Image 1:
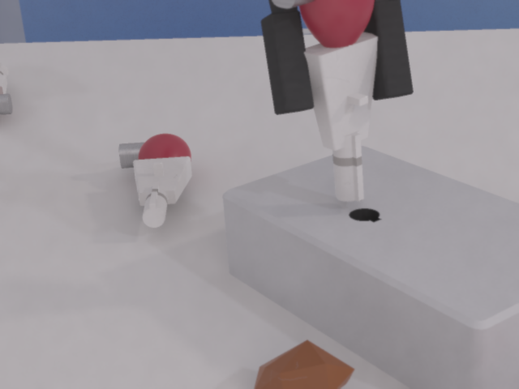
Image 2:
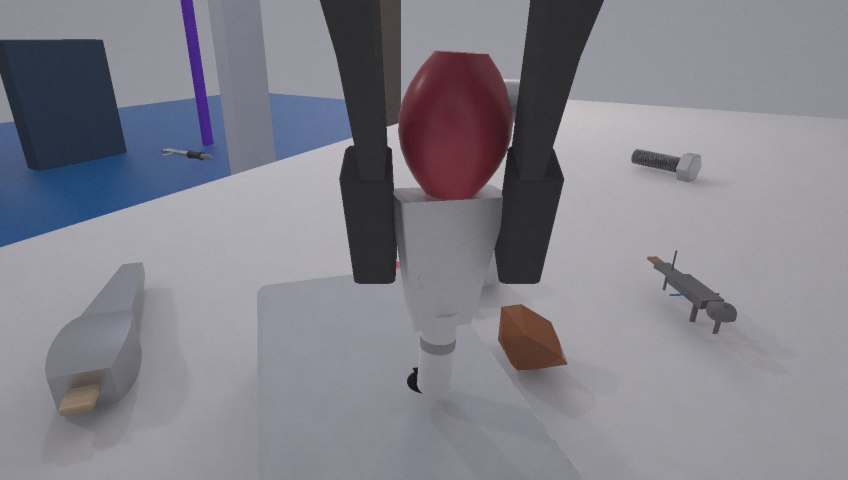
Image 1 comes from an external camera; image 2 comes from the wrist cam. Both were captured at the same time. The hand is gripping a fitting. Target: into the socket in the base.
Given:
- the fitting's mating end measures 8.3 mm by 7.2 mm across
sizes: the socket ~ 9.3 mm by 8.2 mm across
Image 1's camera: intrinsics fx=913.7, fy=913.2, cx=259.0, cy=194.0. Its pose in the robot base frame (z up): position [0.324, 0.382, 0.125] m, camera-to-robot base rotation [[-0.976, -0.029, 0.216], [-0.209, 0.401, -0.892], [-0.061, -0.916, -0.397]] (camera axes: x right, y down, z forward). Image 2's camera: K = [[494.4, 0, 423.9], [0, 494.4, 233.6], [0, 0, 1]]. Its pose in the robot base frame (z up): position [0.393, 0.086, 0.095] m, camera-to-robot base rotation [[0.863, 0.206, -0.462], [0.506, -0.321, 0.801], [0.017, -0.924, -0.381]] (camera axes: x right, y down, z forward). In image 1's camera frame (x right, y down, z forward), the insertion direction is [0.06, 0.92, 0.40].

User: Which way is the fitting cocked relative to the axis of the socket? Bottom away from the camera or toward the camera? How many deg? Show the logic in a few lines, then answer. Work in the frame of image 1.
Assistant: Bottom at x=349, y=196
50 mm back along its center line: x=337, y=11
If it were straight, that would be at x=344, y=9
The difference has a component of 1.2 px toward the camera
At about 0.89 px/mm, that's 1.2 / 0.89 = 1.3 mm
Its back end leans asin(1.3 / 50) = 1° that way, so its bottom points away from the camera
Answer: away, 1 degree
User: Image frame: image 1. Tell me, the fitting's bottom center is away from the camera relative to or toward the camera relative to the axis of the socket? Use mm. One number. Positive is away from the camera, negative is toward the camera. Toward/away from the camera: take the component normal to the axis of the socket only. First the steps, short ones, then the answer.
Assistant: Image 1: bottom at x=349, y=196, socket at x=364, y=214
Image 2: bottom at x=434, y=385, socket at x=425, y=381
Let g be the gap along the axis, d the offset away from image 1's camera, and s the offset to the right in image 1
s ≈ -3.9 mm
In image 1 it looks 5.1 mm out along the axis: 0.91 g + 0.42 d = 5.1
In image 2 it looks -0.9 mm out along the axis: 0.78 g - 0.58 d + 0.24 s = -0.9
Solving: g = 3.5 mm, d = 4.6 mm
Answer: 4.6
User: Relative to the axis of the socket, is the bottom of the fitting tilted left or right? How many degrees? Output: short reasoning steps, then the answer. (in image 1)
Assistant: Bottom at x=349, y=196
50 mm back along its center line: x=337, y=11
If it were straight, that would be at x=344, y=9
The difference has a component of 7.2 px left
At about 4.1 px/mm, that's 7.2 / 4.1 = 1.8 mm
Its back end leans asin(1.8 / 50) = 2° that way, so its bottom points right
Answer: right, 2 degrees
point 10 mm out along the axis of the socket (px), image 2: x=426, y=343
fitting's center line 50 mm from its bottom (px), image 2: x=453, y=148
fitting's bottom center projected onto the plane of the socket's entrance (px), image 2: x=433, y=399
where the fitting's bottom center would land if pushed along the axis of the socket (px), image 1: x=349, y=207
